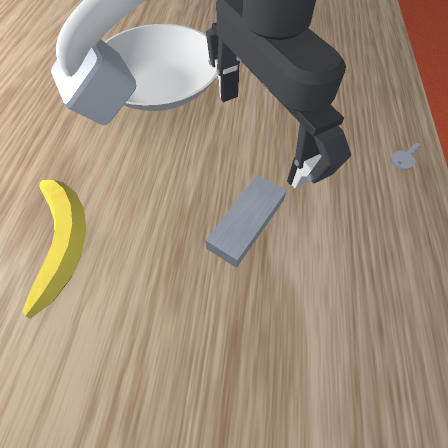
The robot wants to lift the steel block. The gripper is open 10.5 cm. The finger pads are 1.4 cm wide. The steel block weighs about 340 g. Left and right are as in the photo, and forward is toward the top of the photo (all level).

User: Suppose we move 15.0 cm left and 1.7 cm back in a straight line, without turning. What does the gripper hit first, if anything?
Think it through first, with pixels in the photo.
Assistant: Path of the gripper's tip: (260, 135) to (85, 150)
Height above the table: 4.3 cm to 4.3 cm
Nothing is in the way.
Answer: Nothing
